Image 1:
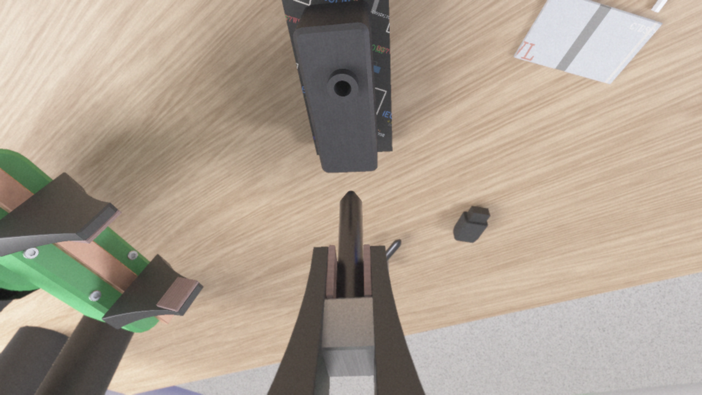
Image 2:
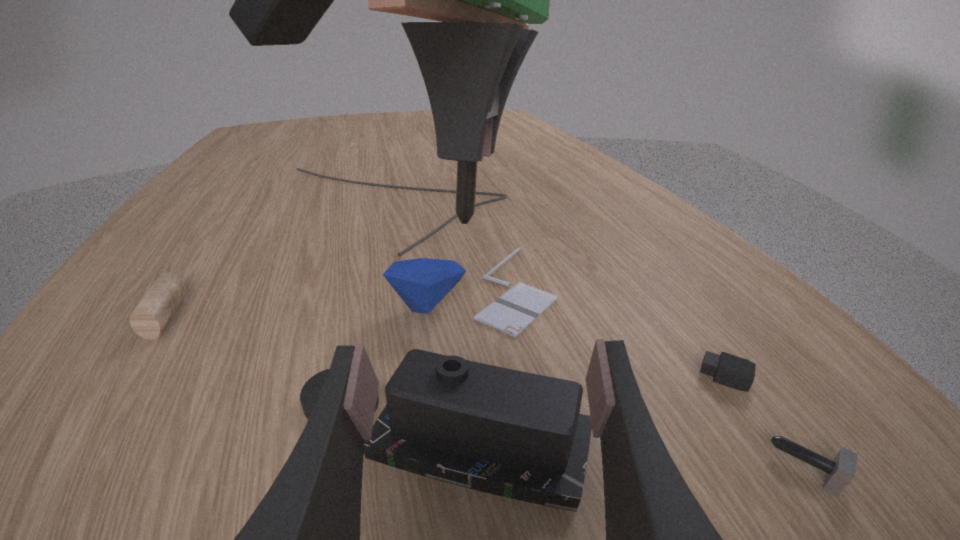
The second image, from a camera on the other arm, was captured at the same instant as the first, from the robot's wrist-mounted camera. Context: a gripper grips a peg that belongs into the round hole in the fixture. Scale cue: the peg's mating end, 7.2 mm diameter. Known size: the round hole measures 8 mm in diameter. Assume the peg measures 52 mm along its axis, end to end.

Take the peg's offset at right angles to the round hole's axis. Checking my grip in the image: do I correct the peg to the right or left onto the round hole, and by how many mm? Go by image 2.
Left, 4 mm

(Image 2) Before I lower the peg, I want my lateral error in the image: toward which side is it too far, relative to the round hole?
The right.

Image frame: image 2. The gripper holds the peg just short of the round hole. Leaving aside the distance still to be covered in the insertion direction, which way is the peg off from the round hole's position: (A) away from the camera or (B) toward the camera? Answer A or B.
A

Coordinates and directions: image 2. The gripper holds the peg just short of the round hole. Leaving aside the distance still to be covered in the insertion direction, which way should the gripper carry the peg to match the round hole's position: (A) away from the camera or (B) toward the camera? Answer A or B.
B

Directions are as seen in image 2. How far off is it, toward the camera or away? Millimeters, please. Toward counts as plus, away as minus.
-6 mm

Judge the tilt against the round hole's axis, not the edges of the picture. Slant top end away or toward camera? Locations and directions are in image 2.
toward

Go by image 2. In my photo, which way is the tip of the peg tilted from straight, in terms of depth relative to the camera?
Toward the camera
